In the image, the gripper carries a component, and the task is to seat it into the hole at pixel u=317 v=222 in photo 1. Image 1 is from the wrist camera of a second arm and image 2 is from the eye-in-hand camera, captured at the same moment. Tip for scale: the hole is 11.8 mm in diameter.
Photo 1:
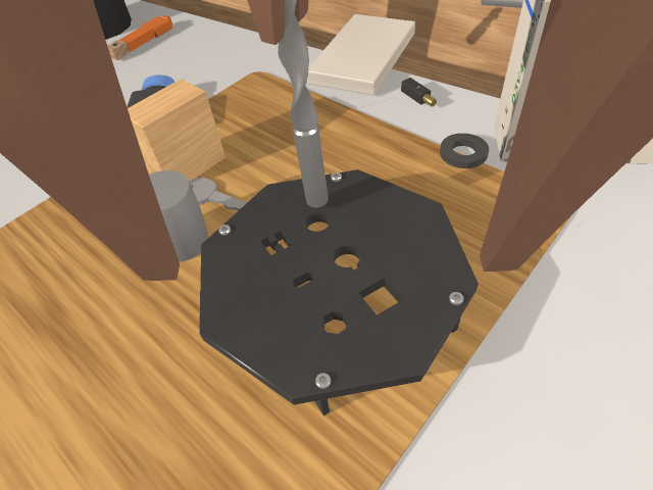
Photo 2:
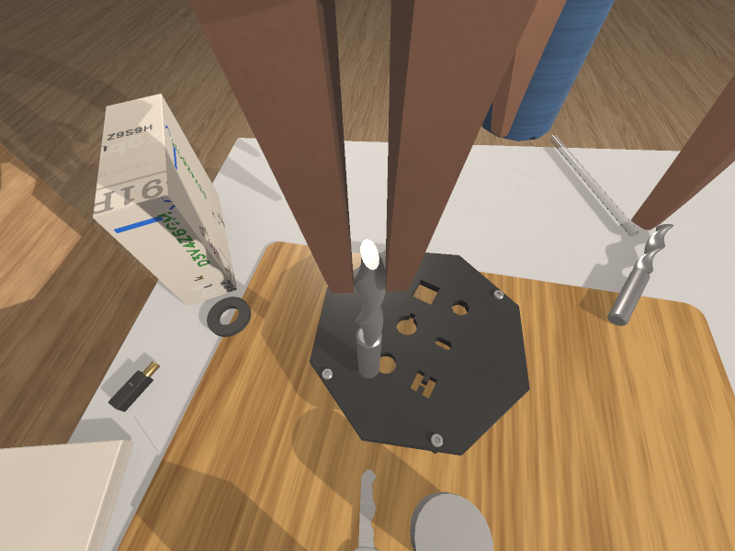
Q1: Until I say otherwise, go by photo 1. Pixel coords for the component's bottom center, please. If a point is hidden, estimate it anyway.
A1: (317, 200)
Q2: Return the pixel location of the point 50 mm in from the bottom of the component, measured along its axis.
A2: (303, 116)
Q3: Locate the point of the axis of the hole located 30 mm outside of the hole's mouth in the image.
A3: (311, 174)
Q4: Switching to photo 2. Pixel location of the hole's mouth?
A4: (385, 362)
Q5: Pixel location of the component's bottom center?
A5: (368, 368)
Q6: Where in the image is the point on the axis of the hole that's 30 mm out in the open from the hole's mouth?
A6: (385, 342)
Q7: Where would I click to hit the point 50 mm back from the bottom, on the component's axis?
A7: (369, 329)
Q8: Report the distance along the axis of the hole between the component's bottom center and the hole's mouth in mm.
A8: 4.3 mm
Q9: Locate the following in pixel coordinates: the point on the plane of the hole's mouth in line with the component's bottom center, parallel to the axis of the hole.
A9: (369, 371)
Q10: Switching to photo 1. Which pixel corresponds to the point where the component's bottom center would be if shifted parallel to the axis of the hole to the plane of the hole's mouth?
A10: (318, 207)
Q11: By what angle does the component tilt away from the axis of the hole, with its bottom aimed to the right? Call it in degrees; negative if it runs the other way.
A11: 1
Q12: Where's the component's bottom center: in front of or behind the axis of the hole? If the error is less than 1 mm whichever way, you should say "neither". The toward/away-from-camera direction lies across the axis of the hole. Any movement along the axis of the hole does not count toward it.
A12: Behind
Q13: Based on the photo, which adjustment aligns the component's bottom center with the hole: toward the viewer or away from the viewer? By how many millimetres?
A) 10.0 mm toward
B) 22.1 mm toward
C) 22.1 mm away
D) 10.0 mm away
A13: A
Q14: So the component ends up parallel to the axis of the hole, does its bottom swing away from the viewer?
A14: No
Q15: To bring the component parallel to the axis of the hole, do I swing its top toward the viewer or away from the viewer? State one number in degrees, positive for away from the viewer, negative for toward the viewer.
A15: 2
